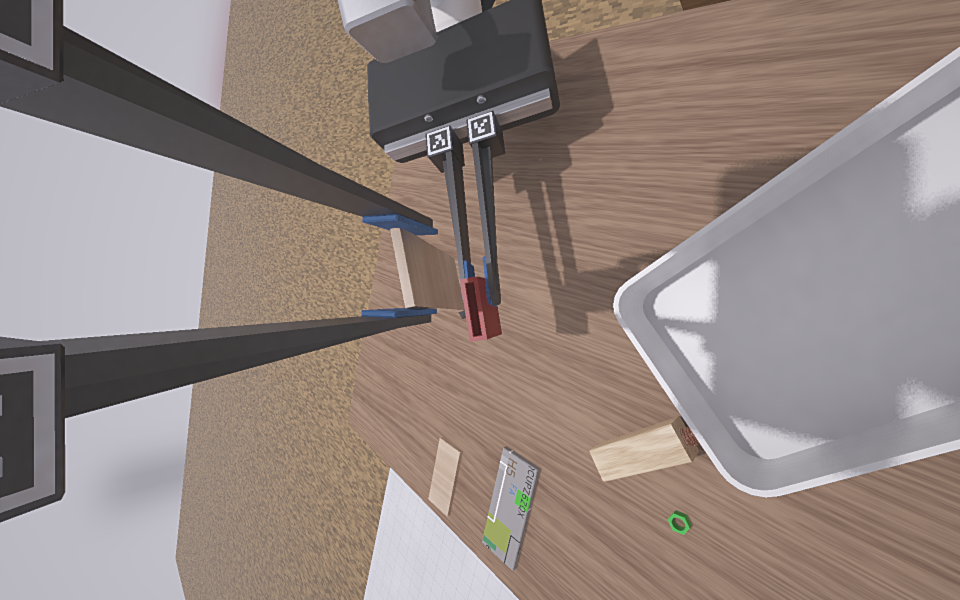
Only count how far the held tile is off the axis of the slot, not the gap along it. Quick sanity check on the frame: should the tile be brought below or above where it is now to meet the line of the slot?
Below
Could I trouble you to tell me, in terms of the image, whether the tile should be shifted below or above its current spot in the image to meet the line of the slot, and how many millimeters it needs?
Below, 12.0 mm
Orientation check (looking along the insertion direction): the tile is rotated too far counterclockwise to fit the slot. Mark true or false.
True
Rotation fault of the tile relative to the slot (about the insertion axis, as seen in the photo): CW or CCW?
CCW
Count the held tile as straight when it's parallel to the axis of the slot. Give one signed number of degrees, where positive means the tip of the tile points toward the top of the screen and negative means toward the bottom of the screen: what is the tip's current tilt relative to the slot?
-3
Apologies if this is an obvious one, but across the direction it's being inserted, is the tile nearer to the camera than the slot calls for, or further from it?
further
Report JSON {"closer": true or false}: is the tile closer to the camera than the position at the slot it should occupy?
{"closer": false}
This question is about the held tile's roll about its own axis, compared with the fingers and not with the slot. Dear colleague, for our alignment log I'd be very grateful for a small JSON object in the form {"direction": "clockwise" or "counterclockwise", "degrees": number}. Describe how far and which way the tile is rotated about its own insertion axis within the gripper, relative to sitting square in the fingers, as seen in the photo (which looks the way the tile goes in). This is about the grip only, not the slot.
{"direction": "counterclockwise", "degrees": 14}
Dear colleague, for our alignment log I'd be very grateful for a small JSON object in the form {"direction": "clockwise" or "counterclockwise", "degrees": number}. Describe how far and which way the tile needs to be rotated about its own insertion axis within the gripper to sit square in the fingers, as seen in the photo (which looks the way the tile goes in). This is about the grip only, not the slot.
{"direction": "clockwise", "degrees": 14}
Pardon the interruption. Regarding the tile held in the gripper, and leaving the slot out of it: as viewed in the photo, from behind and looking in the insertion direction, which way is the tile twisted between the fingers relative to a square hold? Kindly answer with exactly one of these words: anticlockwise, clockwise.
anticlockwise
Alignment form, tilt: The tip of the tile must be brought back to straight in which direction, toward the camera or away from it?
The tip must be brought back 6° toward the camera.
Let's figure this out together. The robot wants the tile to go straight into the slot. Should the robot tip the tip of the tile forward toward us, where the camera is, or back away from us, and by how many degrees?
Forward toward us, 6 degrees.
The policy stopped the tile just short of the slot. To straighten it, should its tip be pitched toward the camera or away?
Its tip should be pitched toward the camera.
